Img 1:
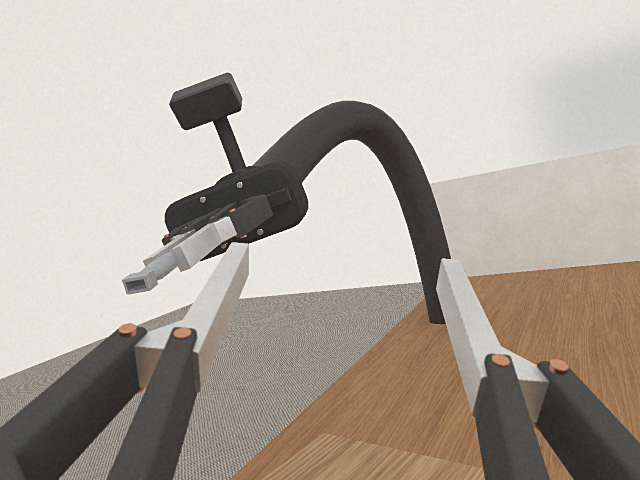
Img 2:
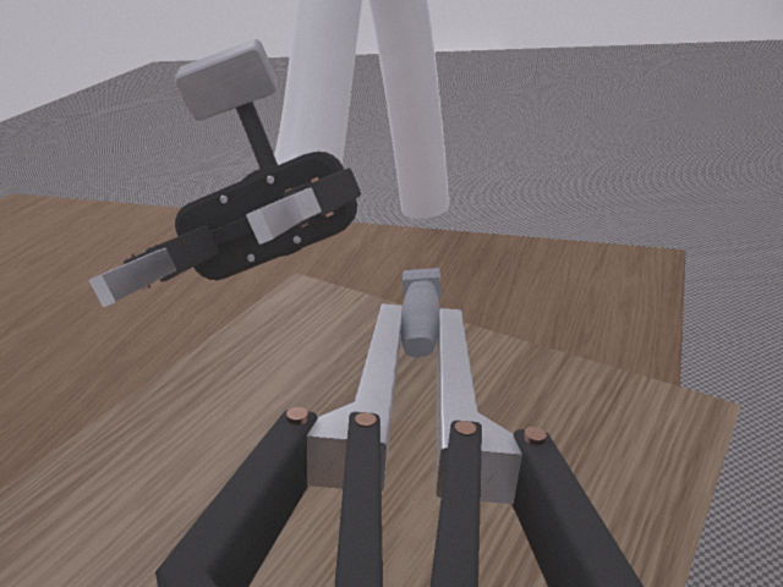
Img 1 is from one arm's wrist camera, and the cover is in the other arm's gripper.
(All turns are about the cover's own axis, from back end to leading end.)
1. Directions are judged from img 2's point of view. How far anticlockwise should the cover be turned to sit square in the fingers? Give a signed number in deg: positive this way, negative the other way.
-9

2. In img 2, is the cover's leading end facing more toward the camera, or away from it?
away

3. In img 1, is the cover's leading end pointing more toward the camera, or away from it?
toward
